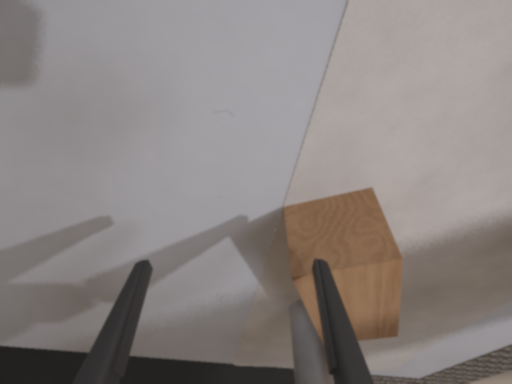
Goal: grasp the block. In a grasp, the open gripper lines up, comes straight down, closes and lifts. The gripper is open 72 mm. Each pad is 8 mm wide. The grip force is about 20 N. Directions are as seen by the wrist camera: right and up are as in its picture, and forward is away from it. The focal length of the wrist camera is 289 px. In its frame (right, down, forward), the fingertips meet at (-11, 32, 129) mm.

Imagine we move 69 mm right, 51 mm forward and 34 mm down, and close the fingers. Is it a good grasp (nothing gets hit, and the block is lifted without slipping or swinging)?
Yes

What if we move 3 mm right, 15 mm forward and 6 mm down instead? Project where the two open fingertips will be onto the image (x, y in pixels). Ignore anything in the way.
(167, 268) and (312, 267)

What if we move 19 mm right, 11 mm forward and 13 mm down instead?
(199, 284) and (348, 283)

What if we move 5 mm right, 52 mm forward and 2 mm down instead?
(188, 246) and (303, 246)

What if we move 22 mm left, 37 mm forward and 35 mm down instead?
(135, 308) and (261, 307)

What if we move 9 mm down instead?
(151, 284) and (312, 283)
